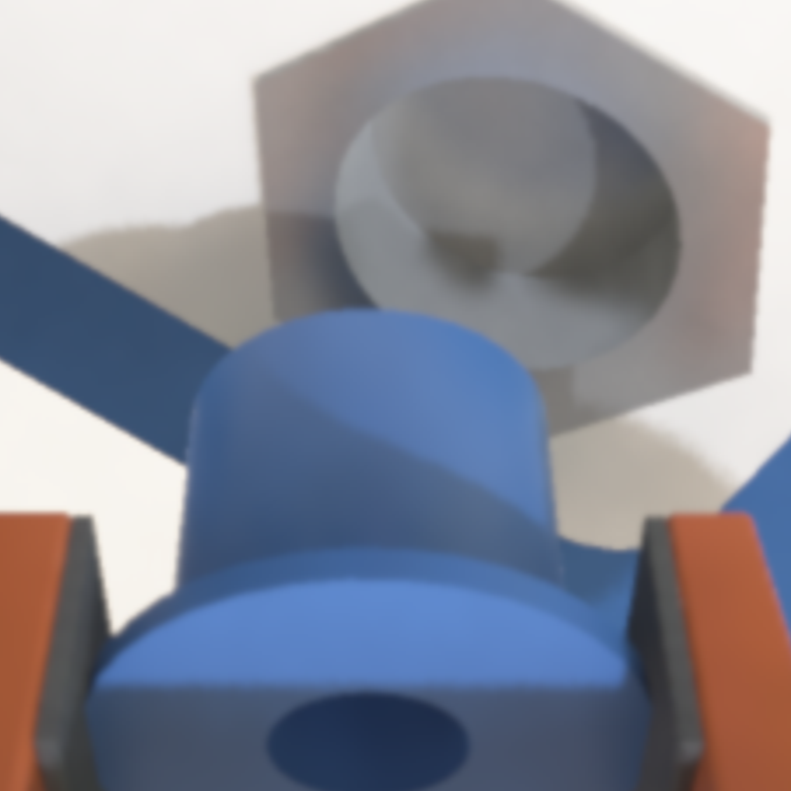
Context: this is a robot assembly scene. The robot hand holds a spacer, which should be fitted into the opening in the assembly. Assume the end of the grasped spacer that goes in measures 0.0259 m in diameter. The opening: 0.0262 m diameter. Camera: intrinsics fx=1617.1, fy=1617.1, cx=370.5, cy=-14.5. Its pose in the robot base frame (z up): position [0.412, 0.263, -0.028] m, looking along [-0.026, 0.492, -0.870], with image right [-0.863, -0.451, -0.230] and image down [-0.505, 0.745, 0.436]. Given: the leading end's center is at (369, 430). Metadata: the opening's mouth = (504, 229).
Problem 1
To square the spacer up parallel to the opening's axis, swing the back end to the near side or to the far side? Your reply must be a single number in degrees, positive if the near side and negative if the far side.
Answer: +7
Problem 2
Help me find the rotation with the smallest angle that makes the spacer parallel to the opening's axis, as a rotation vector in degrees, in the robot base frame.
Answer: [3, 16, 0]
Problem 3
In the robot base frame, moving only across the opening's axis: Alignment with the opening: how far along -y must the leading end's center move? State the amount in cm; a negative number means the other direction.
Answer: +1.36
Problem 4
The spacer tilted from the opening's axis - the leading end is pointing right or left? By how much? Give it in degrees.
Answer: 15° left
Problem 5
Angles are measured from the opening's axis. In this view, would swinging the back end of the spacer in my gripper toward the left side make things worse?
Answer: No
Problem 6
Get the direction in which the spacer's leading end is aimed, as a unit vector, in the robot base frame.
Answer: [0.28, -0.05, -0.96]
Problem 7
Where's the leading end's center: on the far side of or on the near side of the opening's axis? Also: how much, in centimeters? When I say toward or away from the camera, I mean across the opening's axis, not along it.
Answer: 1.27 cm to the far side
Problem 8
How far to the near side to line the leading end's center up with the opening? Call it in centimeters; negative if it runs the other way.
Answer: +1.27
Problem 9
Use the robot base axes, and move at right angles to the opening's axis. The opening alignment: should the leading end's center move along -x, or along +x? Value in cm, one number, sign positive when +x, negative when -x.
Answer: -0.16
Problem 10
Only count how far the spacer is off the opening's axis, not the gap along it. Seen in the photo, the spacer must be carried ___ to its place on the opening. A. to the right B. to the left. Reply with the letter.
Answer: A
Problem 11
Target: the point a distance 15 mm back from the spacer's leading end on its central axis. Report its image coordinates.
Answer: (368, 617)
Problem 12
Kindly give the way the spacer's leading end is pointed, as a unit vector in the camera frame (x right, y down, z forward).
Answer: [0.00, -0.59, 0.80]
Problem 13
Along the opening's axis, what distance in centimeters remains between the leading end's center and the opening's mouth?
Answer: 1.13 cm
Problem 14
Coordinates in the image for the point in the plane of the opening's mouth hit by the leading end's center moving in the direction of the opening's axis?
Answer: (402, 334)
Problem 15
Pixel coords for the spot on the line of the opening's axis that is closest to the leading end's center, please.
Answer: (478, 322)
